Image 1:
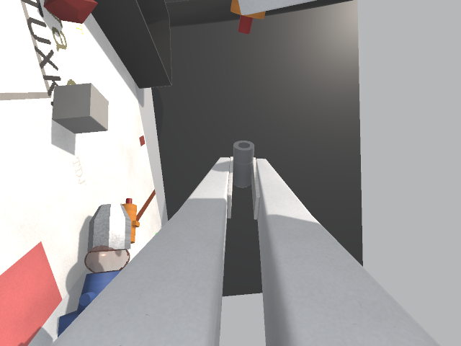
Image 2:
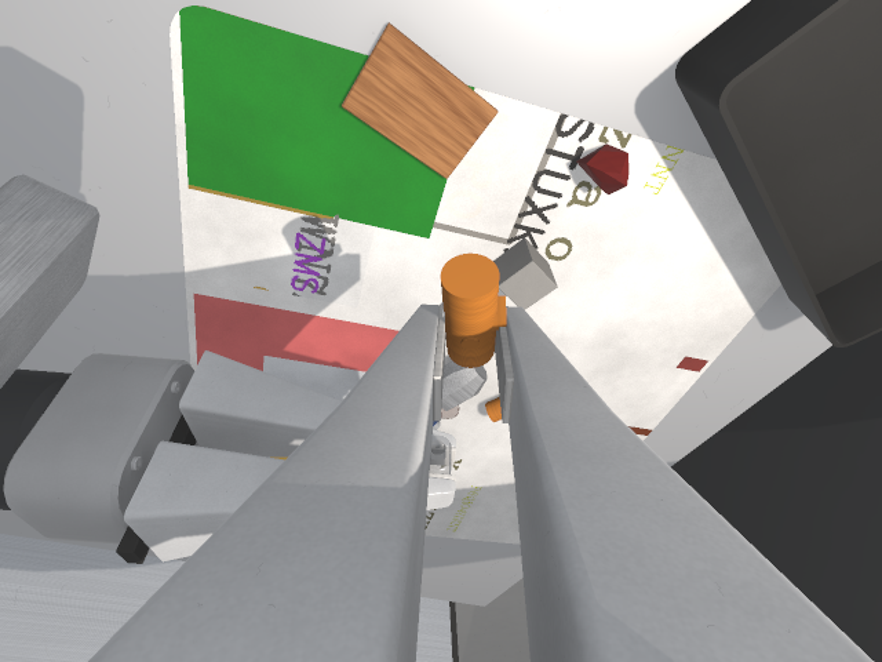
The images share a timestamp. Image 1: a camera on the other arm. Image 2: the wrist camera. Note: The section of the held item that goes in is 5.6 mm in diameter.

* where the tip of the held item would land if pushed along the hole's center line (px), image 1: (239, 135)
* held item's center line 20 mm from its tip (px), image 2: (470, 322)
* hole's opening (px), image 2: (437, 447)
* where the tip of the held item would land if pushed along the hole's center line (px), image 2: (466, 442)
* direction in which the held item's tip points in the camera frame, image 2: [0.06, 0.55, 0.83]
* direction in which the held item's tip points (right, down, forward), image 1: [-0.19, 0.78, 0.60]
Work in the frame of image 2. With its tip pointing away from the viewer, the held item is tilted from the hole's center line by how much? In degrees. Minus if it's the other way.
9.9
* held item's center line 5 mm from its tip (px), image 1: (246, 19)
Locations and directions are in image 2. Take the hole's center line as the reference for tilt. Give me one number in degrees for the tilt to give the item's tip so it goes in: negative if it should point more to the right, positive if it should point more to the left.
+2.8°
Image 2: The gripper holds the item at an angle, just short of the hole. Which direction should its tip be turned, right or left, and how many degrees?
Left, 2.8 degrees
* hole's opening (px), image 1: (243, 145)
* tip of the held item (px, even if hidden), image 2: (471, 358)
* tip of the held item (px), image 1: (243, 32)
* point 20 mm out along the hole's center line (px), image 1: (245, 107)
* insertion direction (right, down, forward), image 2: [0.00, 0.69, 0.72]
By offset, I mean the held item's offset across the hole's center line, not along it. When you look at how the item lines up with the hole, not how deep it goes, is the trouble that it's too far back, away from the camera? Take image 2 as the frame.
Yes
